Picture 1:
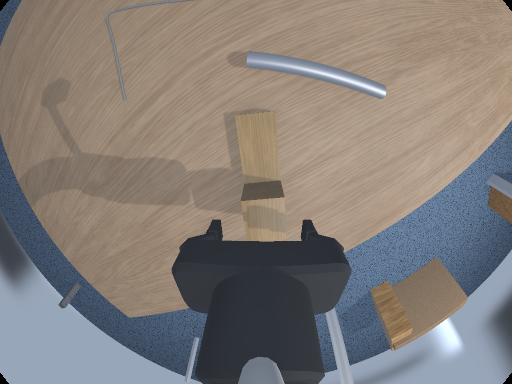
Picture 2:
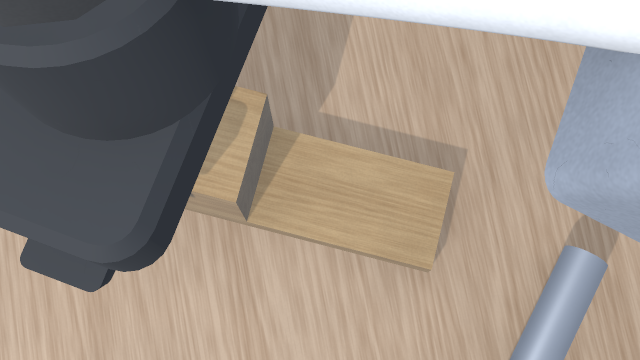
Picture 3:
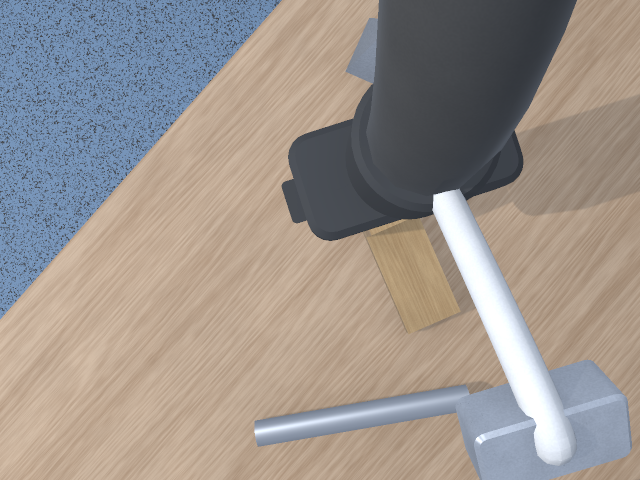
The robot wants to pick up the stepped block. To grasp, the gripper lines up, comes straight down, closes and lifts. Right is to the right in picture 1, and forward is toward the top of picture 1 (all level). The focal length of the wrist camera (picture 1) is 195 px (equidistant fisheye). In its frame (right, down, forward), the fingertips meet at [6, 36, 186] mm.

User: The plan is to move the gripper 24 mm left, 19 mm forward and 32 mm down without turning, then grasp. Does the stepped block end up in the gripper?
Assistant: No

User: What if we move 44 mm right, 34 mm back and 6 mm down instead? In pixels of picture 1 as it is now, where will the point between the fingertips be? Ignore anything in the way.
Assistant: [300, 251]

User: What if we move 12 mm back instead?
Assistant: [261, 239]

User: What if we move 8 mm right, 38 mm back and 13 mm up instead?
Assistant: [269, 266]
